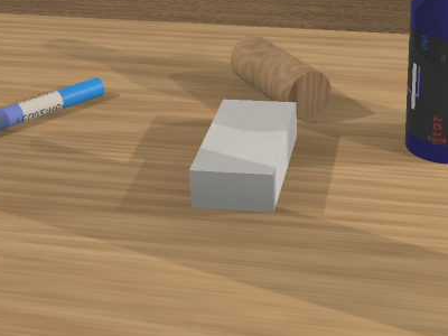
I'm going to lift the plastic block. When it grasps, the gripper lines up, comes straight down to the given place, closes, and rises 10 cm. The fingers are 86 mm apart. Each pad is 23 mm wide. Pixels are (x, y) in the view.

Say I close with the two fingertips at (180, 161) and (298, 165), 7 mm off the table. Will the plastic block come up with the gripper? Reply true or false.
true
